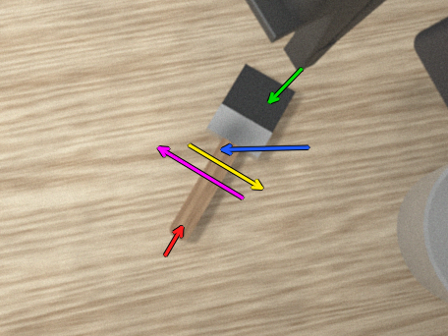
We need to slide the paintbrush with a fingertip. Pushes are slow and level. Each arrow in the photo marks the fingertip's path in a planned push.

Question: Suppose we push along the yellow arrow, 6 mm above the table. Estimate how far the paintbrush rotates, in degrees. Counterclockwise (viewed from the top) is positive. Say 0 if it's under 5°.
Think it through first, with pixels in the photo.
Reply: The push goes from (189, 145) to (261, 188).
In the photo, it goes mostly right.
The center of mass is at (233, 139).
The push's line passes below the center of mass.
Pushing right, below the center of mass, turns it counterclockwise.
Answer: 44
